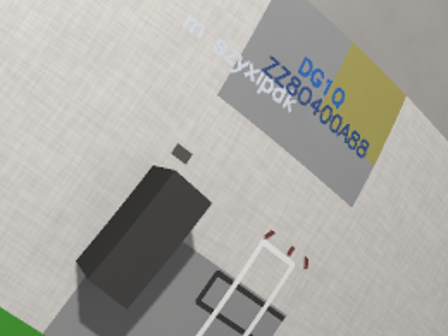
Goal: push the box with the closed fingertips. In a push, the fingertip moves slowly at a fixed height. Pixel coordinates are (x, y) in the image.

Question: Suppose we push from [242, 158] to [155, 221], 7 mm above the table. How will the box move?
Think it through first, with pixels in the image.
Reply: In the image, it goes mostly left.
The center of mass is at [141, 234]. Projected to the push's height, it's at [135, 230].
The push's line passes through the center of mass.
Pushing left, through the center of mass, slides it with almost no turn.
Answer: It slides along with almost no turn.
